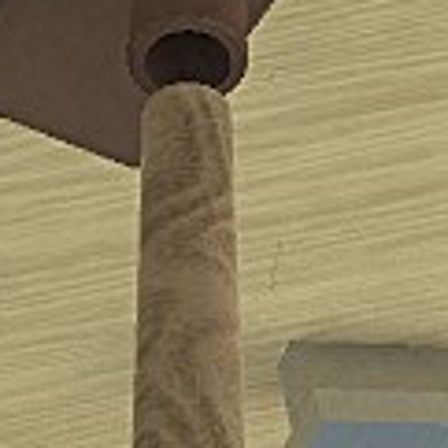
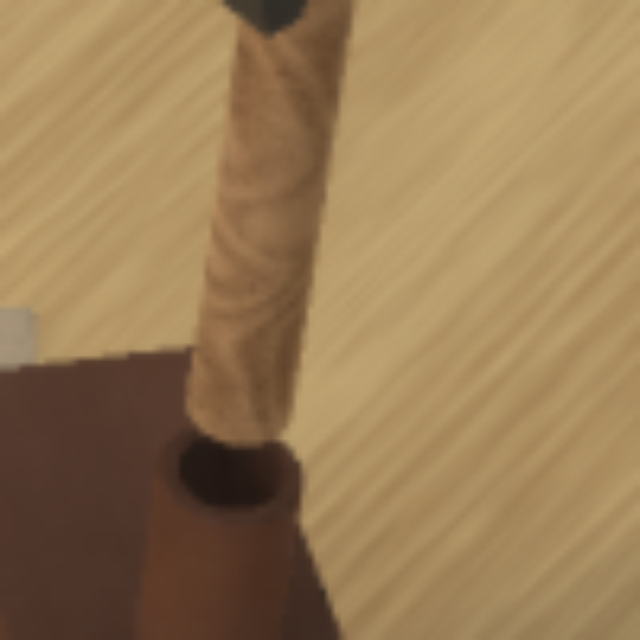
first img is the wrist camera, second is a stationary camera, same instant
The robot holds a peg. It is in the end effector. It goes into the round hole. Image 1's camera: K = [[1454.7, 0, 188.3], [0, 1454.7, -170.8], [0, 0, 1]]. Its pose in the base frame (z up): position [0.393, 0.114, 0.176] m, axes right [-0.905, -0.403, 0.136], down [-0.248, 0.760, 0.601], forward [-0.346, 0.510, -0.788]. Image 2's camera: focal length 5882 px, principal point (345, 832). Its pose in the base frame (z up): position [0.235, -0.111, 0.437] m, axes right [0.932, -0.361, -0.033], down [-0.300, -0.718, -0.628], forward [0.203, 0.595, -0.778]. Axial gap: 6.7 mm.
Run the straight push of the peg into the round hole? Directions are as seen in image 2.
Yes. It's lined up and straight, so guide it straight in.
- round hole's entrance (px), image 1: (187, 63)
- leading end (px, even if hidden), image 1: (187, 109)
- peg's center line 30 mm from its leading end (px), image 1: (188, 367)
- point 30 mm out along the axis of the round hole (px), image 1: (187, 300)
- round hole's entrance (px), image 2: (230, 471)
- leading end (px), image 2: (238, 414)
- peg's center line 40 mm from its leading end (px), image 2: (290, 51)
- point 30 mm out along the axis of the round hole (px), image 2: (269, 208)
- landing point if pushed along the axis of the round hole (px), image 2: (230, 470)
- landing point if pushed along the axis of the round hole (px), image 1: (187, 64)
